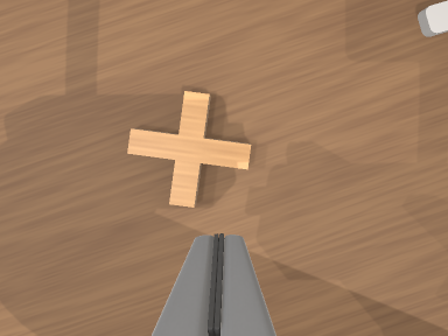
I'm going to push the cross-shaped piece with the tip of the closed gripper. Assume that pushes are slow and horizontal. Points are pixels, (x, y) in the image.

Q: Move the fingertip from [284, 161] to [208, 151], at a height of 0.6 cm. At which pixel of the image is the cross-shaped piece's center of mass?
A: [190, 148]

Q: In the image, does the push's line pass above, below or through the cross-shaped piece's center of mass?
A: Through it

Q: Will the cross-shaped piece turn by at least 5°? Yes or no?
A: No
